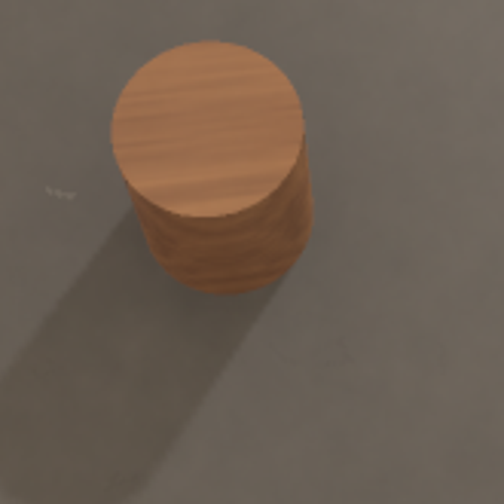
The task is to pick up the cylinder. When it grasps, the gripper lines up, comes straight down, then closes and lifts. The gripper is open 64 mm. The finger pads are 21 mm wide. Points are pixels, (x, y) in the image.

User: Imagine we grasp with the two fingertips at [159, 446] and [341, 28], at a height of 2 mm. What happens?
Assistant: It's held firmly, and lifts cleanly.
